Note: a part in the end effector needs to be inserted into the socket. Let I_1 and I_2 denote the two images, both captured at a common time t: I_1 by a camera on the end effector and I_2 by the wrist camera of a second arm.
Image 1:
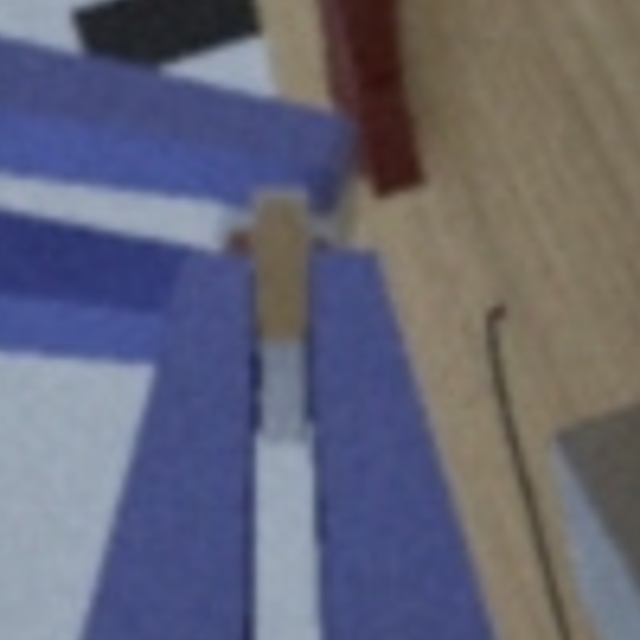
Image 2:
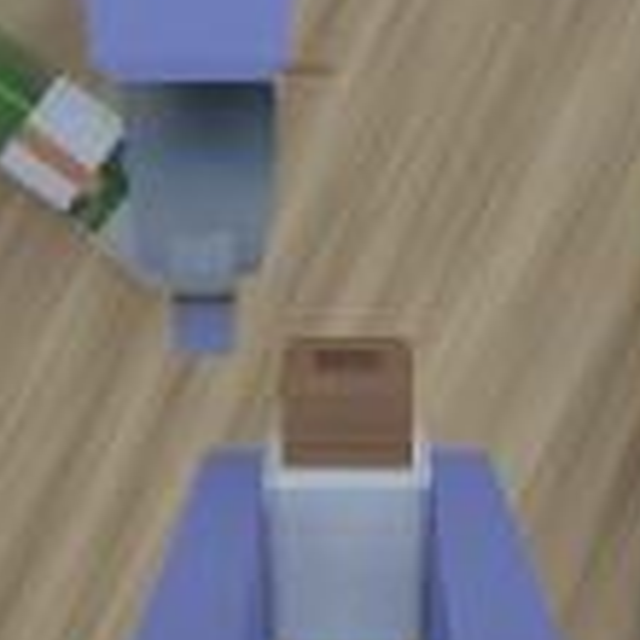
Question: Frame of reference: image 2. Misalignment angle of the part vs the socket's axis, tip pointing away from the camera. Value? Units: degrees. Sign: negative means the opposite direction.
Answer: -7.7
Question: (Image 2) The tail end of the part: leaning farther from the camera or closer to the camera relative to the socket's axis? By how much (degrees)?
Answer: farther, 7.7 degrees
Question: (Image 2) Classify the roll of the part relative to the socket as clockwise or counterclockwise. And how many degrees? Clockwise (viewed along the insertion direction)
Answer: Can't tell exactly from this view: probably between 10.0 degrees clockwise and 20.0 degrees counterclockwise. I'd look again from closer, or from another side.
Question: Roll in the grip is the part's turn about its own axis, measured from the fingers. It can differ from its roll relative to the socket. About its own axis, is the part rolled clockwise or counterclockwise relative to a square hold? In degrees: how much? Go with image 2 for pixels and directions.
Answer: Unclear from this view: somewhere between 5.0 degrees clockwise and 25.0 degrees counterclockwise. I'd look again from closer, or from another side.
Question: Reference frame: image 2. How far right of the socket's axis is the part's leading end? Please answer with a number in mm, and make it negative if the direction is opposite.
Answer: -11.3
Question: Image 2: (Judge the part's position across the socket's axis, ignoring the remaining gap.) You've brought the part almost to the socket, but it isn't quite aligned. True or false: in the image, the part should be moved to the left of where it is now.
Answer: False
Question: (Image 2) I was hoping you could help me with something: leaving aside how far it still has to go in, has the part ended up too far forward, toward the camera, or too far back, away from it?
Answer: back
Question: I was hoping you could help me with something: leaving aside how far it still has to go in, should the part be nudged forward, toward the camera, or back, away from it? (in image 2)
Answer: forward
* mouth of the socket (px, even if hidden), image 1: [266, 317]
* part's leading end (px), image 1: [280, 211]
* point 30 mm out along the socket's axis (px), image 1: [214, 505]
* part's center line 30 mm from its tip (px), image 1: [283, 387]
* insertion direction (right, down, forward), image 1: [0.14, -0.41, 0.90]
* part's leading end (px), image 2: [204, 350]
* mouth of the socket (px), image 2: [347, 358]
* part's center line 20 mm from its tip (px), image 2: [199, 96]
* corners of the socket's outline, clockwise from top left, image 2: [313, 347], [380, 347], [382, 369], [312, 369]
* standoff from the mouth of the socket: 0.5 mm
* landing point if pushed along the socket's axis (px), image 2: [205, 356]
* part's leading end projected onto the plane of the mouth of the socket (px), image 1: [281, 209]
